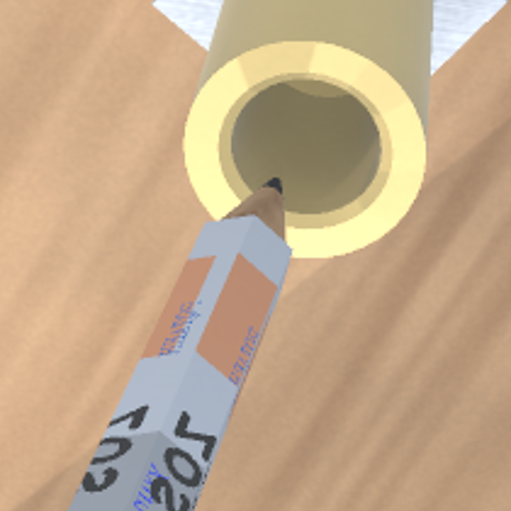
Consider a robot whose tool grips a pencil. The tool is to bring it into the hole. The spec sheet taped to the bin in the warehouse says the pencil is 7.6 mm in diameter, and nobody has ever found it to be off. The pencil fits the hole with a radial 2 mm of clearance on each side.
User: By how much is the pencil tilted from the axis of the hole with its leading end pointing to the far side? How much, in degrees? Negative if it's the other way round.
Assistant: -7

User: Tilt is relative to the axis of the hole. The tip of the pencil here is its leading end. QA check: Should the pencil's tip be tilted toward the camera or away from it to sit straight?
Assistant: The tip should be tilted 7° away from the camera.

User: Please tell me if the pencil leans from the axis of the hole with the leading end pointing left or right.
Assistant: right

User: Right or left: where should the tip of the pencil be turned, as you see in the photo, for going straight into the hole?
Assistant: left

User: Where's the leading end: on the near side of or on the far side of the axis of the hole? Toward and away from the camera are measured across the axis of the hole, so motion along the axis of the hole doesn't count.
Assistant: far side
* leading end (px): (276, 181)
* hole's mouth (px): (305, 152)
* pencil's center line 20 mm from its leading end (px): (216, 319)
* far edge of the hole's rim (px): (293, 217)
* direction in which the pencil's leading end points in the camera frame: [0.00, -0.52, 0.86]
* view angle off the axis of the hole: 24°
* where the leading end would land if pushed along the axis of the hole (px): (277, 173)
